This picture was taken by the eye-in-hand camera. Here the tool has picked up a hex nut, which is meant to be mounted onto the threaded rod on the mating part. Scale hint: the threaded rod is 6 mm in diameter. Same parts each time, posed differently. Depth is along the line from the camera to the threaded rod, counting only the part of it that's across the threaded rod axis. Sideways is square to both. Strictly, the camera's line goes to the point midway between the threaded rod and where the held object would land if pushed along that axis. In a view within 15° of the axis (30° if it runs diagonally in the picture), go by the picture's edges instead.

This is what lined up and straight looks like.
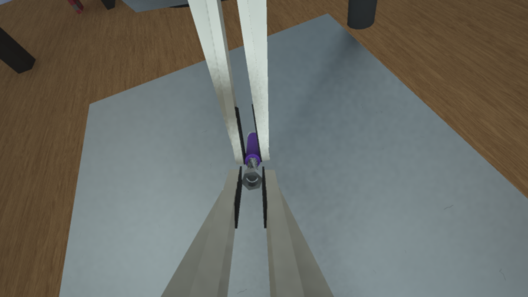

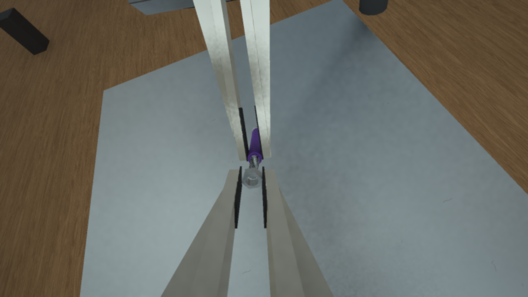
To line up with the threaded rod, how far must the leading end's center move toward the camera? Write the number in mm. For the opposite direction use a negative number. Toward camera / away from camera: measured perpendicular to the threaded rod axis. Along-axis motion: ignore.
-6
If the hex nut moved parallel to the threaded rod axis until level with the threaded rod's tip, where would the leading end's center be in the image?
x=253, y=165
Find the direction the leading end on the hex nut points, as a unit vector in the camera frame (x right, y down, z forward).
[0.02, -0.53, 0.85]

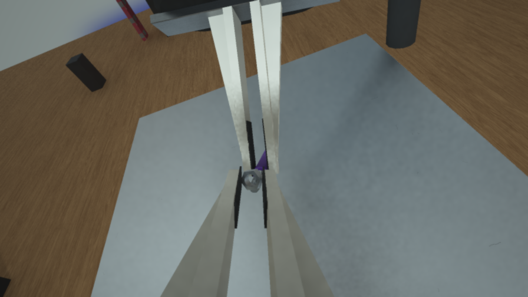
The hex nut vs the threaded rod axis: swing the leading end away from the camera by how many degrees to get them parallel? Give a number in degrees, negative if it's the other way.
0.0
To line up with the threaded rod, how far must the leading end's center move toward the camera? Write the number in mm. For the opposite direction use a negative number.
-6
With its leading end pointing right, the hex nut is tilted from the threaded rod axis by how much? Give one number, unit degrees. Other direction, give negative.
13.5
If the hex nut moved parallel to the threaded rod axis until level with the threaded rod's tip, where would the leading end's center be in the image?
x=254, y=177
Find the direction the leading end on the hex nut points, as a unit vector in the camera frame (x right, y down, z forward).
[0.34, -0.13, 0.93]

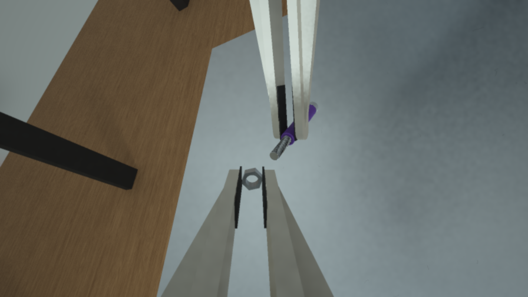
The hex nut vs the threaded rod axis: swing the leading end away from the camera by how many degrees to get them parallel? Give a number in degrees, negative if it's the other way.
-26.9
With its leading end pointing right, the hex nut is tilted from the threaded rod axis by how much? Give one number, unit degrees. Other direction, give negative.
-15.0
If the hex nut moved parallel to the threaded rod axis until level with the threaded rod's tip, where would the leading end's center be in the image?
x=270, y=155
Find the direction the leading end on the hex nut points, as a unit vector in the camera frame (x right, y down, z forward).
[-0.03, -0.31, 0.95]

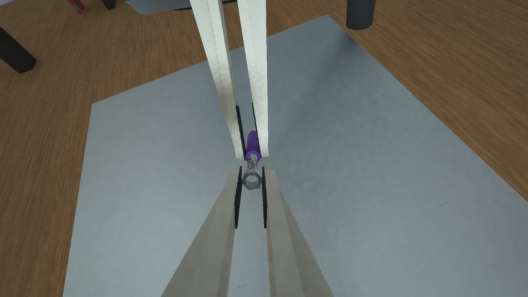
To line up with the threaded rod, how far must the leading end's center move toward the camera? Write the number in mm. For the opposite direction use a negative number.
0
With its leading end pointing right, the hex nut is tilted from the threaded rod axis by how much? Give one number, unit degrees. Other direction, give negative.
0.1
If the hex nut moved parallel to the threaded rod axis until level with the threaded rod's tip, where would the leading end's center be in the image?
x=252, y=171
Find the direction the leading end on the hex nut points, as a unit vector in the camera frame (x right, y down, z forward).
[-0.03, -0.31, 0.95]

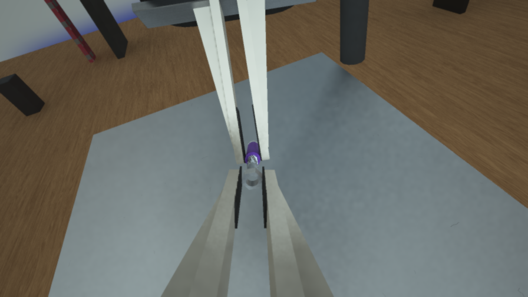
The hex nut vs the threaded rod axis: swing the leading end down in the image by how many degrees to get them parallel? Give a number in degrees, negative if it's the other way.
17.5
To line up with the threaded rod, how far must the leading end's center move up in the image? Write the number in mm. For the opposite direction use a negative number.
4
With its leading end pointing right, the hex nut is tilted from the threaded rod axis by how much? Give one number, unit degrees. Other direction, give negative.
0.8
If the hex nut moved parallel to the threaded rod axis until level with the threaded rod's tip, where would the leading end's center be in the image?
x=252, y=174
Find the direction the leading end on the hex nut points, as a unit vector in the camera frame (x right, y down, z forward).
[-0.02, -0.44, 0.90]

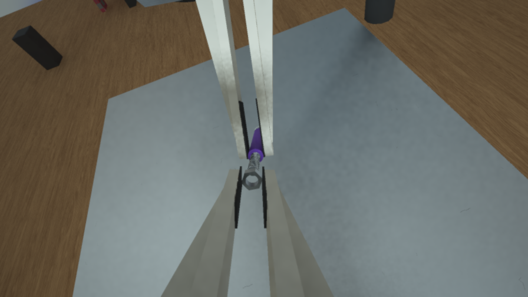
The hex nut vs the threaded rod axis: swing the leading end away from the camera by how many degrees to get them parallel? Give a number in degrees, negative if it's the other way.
-3.0
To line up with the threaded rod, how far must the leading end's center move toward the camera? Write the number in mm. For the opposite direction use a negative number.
3
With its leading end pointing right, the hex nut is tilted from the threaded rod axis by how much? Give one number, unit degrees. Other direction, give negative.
-0.3
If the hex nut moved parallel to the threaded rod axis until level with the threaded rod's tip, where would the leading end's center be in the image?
x=252, y=176
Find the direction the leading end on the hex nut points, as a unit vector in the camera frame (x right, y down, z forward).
[0.02, -0.27, 0.96]
